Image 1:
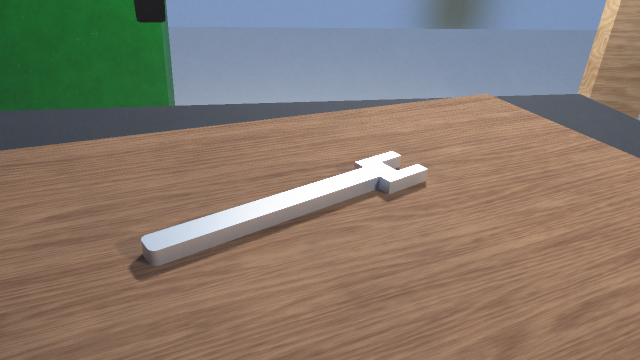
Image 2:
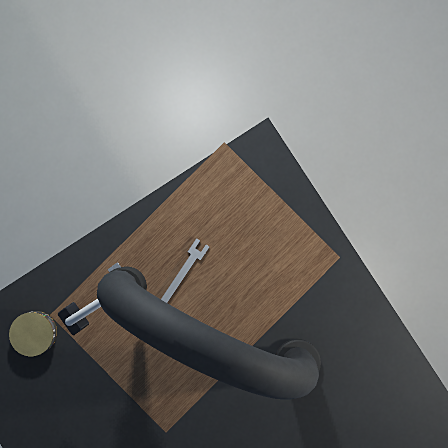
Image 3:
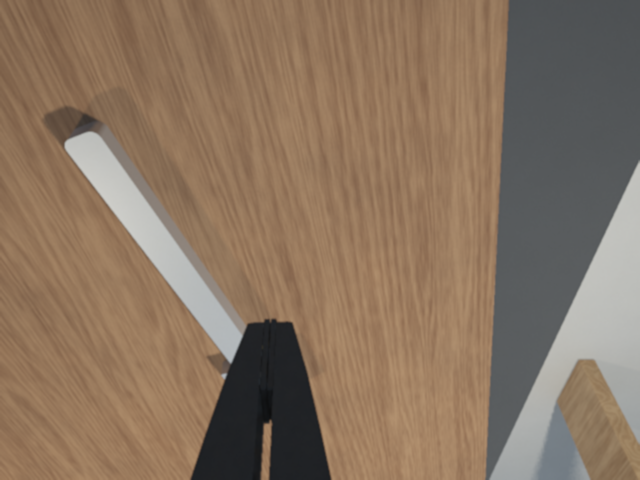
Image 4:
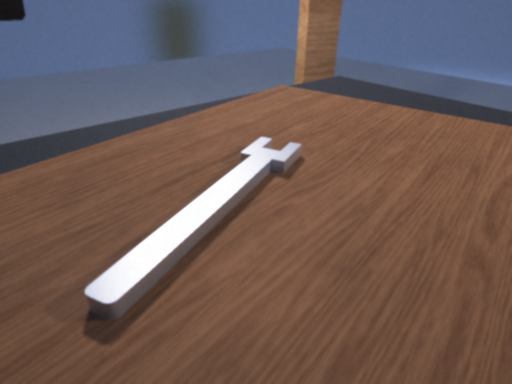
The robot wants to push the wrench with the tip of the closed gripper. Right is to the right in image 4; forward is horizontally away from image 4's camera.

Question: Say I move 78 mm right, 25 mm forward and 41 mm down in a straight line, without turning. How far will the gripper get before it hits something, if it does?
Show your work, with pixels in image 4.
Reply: Path of the gripper's tip: (3, 20) to (224, 112)
Height above the table: 90 mm to 49 mm
Nothing is in the way.
Answer: All the way
